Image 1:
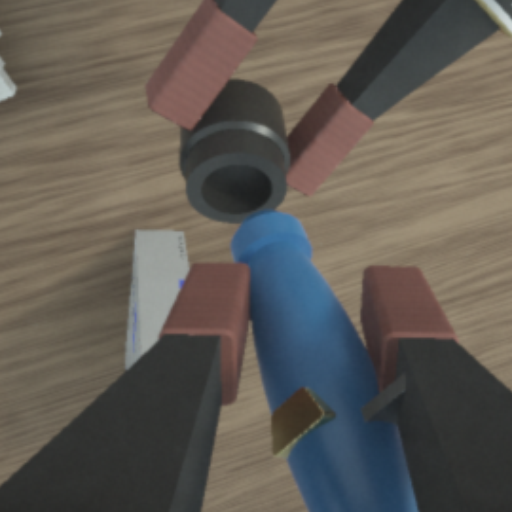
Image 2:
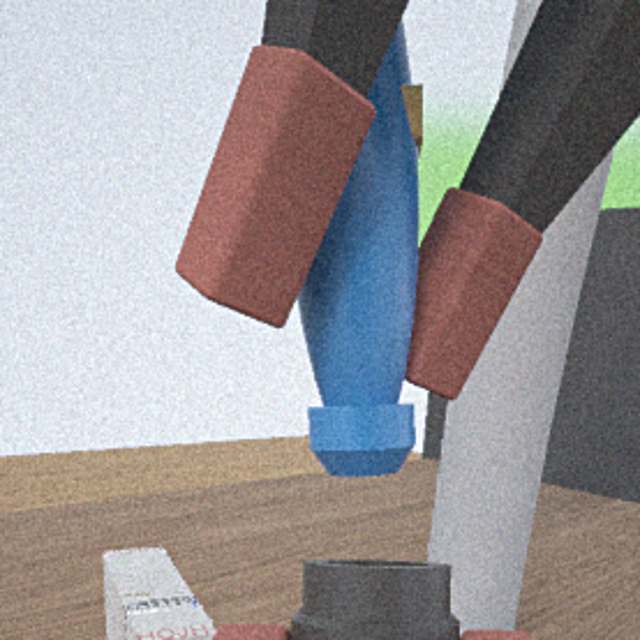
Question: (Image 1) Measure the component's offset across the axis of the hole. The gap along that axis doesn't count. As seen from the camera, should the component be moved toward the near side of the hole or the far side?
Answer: far

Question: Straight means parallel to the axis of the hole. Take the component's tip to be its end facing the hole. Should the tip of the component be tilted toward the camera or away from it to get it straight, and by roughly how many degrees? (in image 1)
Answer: Toward the camera, 5°

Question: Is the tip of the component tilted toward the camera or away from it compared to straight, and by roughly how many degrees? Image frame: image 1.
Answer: Away from the camera, 5°

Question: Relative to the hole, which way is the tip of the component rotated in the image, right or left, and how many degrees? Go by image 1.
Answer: Left, 10 degrees

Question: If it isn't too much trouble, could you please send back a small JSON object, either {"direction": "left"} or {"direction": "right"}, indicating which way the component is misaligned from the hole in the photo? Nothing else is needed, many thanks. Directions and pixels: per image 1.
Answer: {"direction": "right"}
